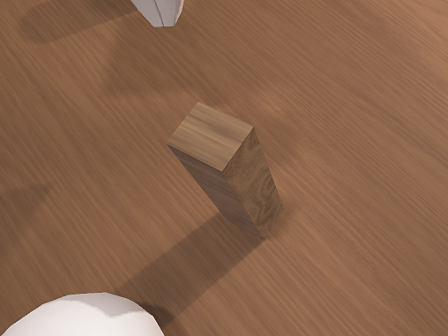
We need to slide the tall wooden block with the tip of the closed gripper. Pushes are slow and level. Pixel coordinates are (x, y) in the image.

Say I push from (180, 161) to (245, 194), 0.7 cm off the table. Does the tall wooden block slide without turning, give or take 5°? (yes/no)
no

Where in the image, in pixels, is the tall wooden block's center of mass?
(237, 183)

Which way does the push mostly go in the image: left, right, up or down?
right
